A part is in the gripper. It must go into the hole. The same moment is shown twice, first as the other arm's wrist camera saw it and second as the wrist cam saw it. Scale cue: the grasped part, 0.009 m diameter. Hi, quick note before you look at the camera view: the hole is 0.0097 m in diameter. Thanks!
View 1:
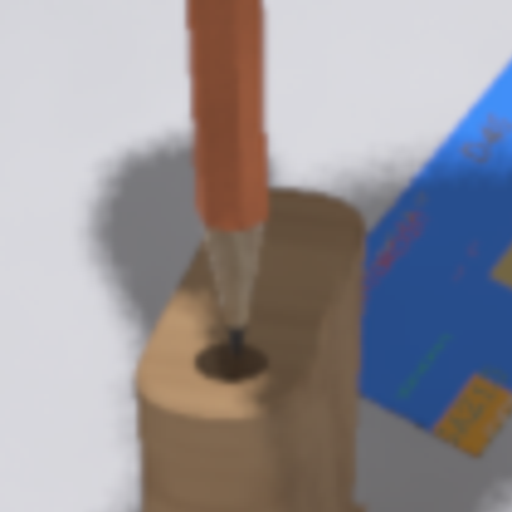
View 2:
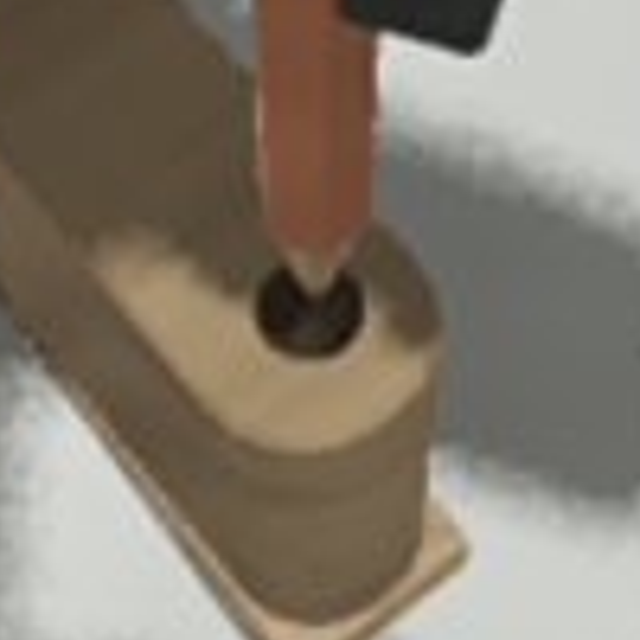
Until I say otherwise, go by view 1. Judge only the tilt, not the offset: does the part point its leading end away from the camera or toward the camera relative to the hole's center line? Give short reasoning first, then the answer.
If it were straight, the part would be seen about 58° from end-on
It's seen about 56° from end-on
Its back end leans 58 - 56 = 2° toward the camera, so its leading end points away from the camera
Answer: away
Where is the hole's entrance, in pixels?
(231, 362)
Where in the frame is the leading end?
(237, 354)
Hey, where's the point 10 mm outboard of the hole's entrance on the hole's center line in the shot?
(230, 293)
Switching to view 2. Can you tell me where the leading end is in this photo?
(315, 298)
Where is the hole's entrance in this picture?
(309, 309)
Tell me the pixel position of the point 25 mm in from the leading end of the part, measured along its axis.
(315, 180)
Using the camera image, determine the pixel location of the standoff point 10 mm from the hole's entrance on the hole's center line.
(306, 262)
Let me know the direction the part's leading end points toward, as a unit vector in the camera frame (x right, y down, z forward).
[0.00, 0.24, 0.97]
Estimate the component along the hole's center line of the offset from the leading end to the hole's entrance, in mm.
1.2
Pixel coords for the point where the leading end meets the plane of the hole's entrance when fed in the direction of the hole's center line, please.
(316, 303)
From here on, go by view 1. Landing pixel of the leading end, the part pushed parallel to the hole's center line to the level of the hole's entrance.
(237, 363)
